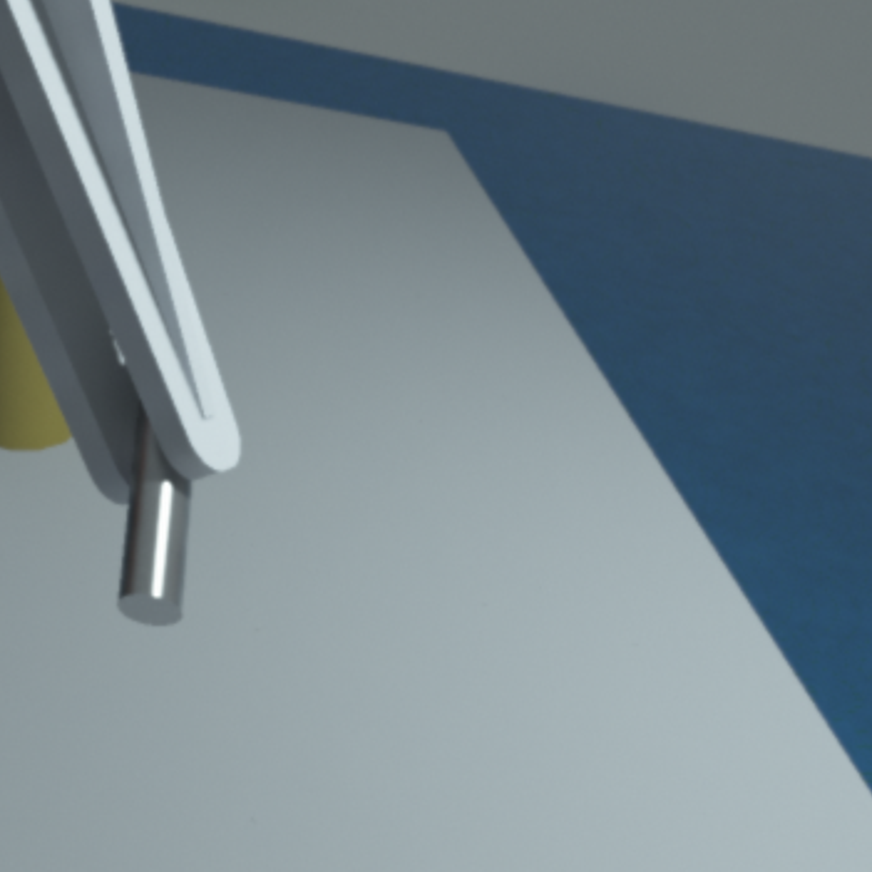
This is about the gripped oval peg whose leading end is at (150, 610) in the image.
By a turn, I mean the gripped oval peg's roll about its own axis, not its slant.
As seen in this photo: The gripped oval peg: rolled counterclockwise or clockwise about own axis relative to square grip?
clockwise
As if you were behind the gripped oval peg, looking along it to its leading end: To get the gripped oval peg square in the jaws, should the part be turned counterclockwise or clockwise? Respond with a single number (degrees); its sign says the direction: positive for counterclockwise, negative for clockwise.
-18
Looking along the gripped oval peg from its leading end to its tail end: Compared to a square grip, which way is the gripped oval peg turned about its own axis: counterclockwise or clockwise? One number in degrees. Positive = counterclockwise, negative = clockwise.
-18
